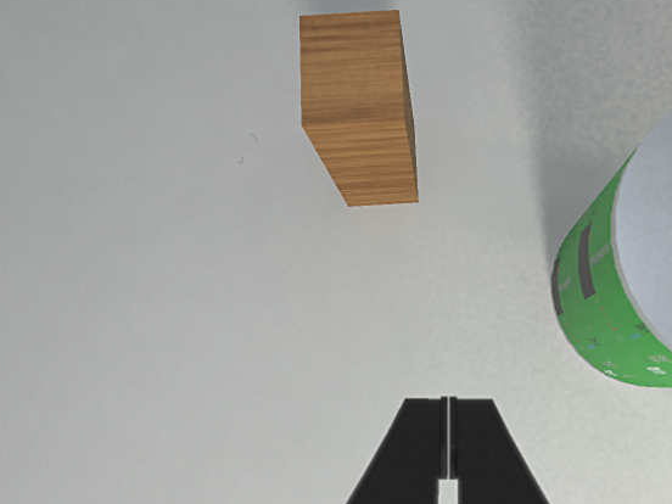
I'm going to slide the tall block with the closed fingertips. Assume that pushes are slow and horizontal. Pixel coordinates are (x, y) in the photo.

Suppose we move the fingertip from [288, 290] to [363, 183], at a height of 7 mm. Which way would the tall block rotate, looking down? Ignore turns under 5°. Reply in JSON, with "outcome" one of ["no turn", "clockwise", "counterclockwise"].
{"outcome": "no turn"}
